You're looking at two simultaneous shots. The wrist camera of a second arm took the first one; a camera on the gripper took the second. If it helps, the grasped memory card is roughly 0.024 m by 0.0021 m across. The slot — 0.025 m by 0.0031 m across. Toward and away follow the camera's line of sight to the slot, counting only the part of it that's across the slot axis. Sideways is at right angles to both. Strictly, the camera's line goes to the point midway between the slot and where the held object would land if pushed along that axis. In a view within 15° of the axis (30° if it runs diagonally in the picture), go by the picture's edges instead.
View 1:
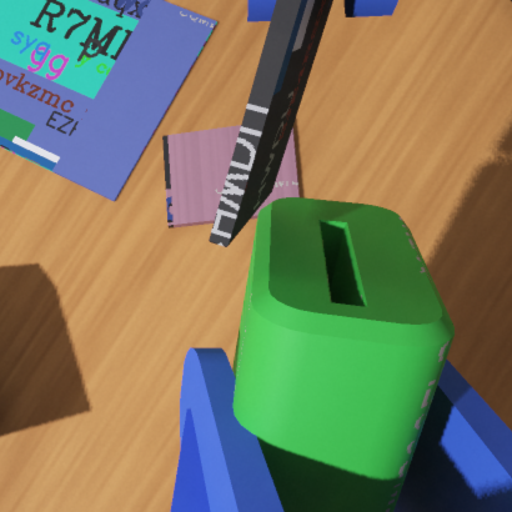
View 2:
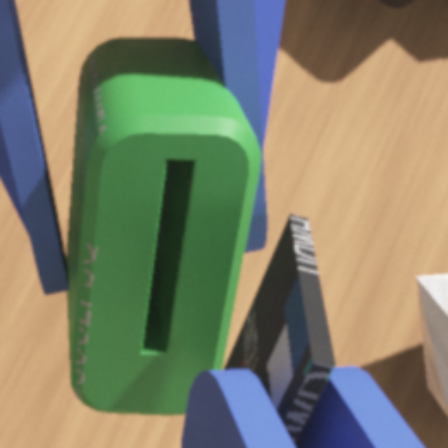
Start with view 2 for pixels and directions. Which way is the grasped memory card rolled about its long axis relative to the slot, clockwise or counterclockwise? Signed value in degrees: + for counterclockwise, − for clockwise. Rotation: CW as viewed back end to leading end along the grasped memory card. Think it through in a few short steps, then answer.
Across its leading end, its midline runs from (250, 304) to (267, 309)
Matched to the slot, that would run from (250, 306) to (268, 307)
So it's rolled about 11° clockwise
Answer: -11
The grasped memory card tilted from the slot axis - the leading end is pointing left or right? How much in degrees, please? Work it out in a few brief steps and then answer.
Leading end at (259, 306)
10 mm back along its center line: (262, 349)
If it were straight, that would be at (274, 350)
The difference has a component of 11.9 px left
At about 9.48 px/mm, that's 11.9 / 9.48 = 1.3 mm
Its back end leans asin(1.3 / 10) = 7° that way, so its leading end points right
Answer: 7 degrees right
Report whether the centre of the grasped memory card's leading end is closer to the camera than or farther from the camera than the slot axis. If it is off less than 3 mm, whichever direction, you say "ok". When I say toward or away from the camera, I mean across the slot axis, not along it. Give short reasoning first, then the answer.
View 2: leading end at (259, 306), slot at (166, 262)
View 1: leading end at (243, 215), slot at (339, 257)
Let g be the gap along the axis, d the offset away from view 2's camera, and s the offset to the right in view 2
s ≈ 8.6 mm
In view 2 it looks 7.8 mm out along the axis: 0.45 g + 0.89 d - 0.07 s = 7.8
In view 1 it looks 3.0 mm out along the axis: 0.94 g + 0.29 d - 0.18 s = 3.0
Solving: g = 2.3 mm, d = 8.3 mm
Answer: farther
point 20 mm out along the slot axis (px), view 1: (385, 64)
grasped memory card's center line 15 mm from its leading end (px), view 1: (283, 82)
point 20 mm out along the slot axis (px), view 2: (186, 349)
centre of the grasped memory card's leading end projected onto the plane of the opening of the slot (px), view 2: (255, 298)
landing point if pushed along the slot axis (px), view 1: (240, 233)
